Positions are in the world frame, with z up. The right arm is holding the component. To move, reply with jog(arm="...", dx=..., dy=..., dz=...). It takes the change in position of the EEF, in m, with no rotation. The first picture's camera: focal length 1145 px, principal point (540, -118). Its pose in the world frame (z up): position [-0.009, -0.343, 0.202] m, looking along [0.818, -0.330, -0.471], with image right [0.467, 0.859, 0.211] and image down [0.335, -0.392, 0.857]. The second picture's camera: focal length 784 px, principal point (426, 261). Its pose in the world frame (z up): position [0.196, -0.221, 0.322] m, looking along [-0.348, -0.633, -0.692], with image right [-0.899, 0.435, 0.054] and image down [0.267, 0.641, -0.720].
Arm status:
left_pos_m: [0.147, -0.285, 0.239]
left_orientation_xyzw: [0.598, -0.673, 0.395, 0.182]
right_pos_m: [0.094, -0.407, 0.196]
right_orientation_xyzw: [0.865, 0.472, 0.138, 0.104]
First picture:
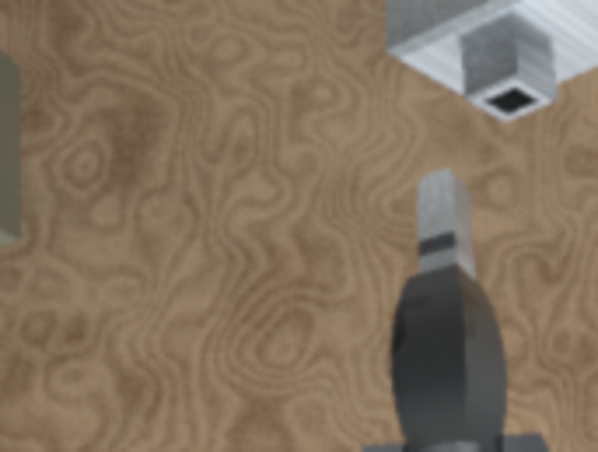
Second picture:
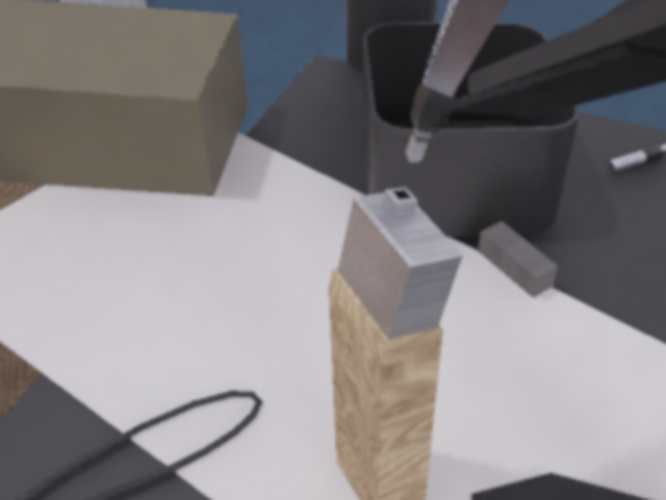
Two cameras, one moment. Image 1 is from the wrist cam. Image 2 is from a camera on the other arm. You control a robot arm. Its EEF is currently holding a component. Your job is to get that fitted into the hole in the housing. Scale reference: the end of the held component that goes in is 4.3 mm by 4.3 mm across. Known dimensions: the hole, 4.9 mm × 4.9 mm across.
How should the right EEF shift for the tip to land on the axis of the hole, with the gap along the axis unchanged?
jog(arm="right", dx=0.005, dy=0.007, dz=0.001)
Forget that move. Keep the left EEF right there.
jog(arm="left", dx=0.000, dy=0.000, dz=0.000)
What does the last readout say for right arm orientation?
[0.865, 0.472, 0.138, 0.104]
